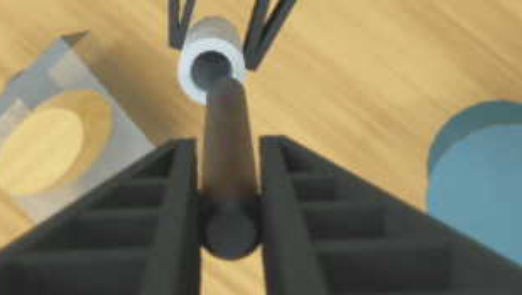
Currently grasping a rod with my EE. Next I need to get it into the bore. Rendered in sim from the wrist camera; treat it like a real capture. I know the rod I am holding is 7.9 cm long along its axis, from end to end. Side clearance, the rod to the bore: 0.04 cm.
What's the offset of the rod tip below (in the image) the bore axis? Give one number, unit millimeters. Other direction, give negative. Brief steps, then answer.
Tip at (226, 94), bore at (211, 72)
Gap along the axis ≈ 3.7 mm
Pushed straight in, it lands at (225, 90)
Its miss has a component of 18.9 px toward the bottom of the picture
Scale that way ≈ 4.76 px/mm
Offset = 18.9 / 4.76 = 4.0 mm
=> 4.0
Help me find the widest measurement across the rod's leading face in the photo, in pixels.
28 px
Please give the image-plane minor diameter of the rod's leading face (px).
27 px
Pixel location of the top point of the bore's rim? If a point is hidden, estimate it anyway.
(211, 50)
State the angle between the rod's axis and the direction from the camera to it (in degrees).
12 deg
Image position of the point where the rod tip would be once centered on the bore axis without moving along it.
(211, 75)
